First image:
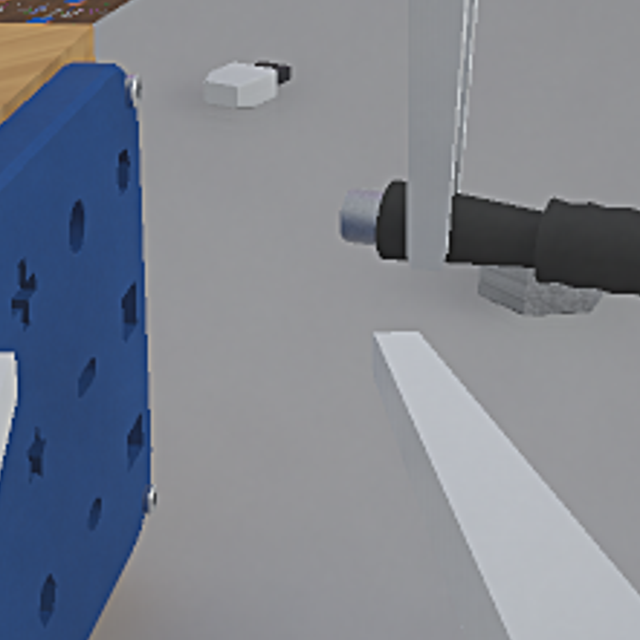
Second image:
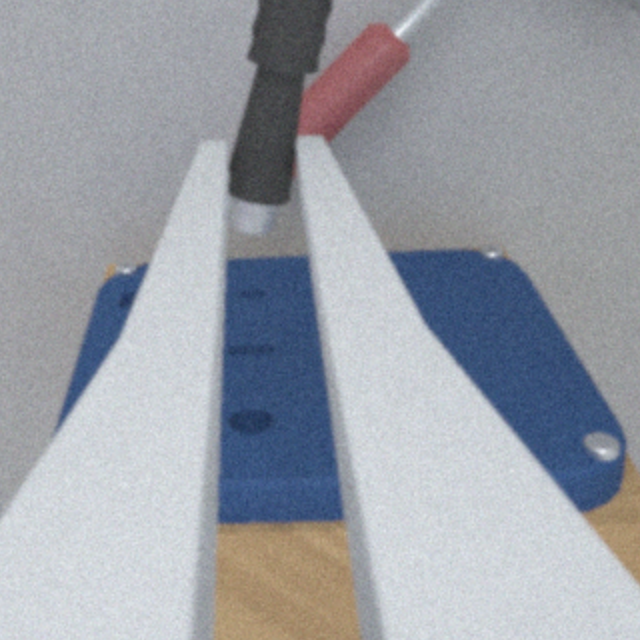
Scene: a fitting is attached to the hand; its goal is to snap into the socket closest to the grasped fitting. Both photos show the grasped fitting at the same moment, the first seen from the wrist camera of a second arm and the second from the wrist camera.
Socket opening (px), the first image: [78, 227]
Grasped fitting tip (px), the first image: [349, 214]
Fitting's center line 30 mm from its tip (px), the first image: [599, 248]
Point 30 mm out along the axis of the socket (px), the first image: [306, 241]
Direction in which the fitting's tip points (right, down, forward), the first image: [-0.85, -0.19, 0.49]
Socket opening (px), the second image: [251, 420]
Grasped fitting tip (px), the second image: [249, 225]
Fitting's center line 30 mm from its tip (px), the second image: [291, 19]
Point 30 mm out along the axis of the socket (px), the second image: [240, 247]
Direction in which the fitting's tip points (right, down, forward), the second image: [-0.16, 0.92, 0.36]
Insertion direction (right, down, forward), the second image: [0.08, 0.94, 0.34]
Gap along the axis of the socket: 35.5 mm
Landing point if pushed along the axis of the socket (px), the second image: [261, 436]
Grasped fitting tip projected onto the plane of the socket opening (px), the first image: [72, 199]
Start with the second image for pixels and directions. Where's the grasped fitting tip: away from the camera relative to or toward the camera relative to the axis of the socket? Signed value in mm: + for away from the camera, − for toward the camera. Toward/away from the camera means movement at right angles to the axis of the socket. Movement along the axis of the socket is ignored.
-4.6
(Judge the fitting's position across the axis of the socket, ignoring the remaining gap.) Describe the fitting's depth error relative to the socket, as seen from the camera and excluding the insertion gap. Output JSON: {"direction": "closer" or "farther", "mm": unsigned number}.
{"direction": "closer", "mm": 4.6}
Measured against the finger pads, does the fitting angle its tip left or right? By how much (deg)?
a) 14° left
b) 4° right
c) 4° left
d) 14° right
a
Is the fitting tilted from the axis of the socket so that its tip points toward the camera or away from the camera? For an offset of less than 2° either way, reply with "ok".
ok
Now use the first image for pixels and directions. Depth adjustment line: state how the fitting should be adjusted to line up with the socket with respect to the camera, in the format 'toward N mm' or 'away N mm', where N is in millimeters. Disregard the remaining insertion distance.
away 3.1 mm
